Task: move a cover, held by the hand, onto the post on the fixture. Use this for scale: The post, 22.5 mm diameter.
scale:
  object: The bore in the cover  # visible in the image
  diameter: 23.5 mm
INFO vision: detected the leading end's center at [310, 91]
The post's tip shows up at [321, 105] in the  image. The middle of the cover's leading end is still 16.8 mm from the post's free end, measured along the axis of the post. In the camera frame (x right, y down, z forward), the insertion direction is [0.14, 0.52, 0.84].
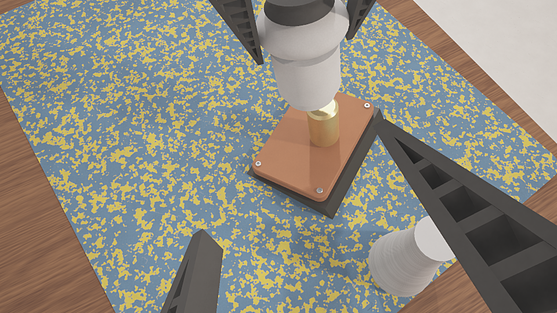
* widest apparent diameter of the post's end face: 27 px
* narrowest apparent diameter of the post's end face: 21 px
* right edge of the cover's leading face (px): [335, 88]
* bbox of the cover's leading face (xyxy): [285, 73, 335, 111]
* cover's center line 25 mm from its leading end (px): [306, 63]
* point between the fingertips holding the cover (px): [303, 45]
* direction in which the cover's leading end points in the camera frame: [0.15, 0.55, 0.82]
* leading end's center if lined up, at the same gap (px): [320, 89]
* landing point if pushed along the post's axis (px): [311, 107]
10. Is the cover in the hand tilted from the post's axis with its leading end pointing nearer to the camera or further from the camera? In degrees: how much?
nearer, 2°
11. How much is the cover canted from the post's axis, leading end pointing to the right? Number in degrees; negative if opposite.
0
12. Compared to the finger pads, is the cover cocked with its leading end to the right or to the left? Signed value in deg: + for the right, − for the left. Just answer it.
0
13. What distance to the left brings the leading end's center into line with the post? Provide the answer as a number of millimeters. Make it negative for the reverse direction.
-7.0
